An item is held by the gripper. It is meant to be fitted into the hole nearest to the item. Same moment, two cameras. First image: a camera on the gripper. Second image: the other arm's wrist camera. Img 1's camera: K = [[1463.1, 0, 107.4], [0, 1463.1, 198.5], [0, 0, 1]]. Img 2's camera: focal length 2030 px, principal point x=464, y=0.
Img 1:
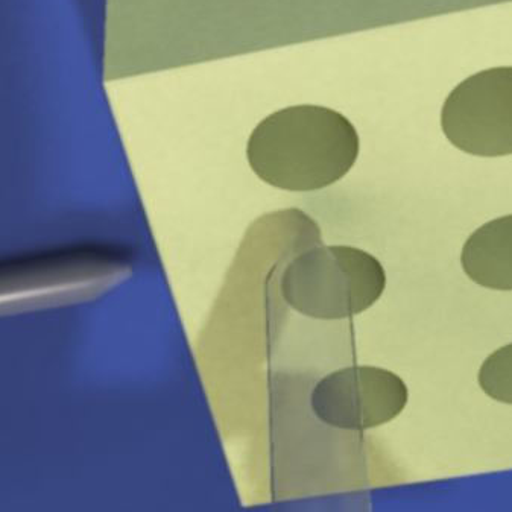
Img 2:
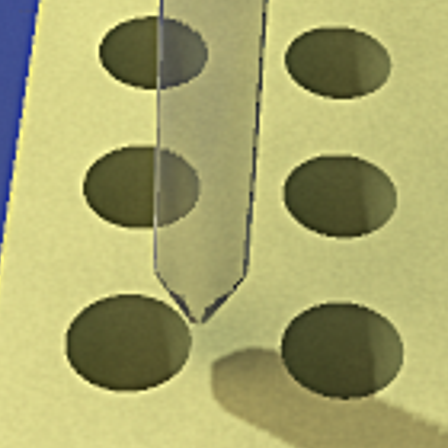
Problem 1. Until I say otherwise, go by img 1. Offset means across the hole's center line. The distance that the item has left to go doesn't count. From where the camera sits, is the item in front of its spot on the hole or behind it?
behind

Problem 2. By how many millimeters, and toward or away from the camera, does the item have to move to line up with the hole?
6.9 mm toward the camera.

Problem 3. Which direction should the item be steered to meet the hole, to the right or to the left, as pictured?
It should be steered to the right.

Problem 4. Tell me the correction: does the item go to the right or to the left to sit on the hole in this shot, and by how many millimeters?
To the right, 0.9 millimeters

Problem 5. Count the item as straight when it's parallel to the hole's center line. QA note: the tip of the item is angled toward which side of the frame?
Right

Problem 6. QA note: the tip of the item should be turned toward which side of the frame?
Left
